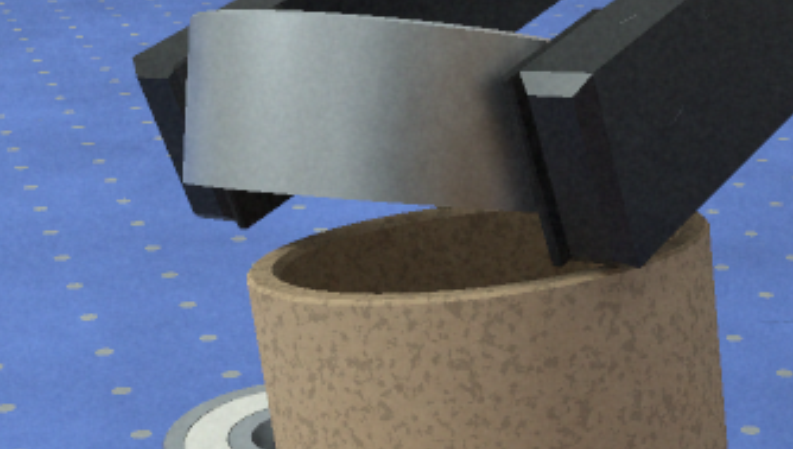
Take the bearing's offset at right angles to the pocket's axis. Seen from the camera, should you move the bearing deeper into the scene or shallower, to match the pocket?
Deeper

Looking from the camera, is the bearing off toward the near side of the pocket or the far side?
Near side

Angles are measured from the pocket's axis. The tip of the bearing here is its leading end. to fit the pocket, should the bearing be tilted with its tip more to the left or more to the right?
right

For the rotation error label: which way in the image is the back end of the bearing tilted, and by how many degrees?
Right, 11°

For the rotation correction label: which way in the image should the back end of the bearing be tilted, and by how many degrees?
Left, 11°

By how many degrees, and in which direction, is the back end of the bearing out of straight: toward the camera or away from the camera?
8°, away from the camera

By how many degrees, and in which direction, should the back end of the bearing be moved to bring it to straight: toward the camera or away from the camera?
8°, toward the camera

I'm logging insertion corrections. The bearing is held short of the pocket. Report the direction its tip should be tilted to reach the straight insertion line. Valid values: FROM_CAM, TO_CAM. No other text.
FROM_CAM

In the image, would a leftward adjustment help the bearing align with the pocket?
No
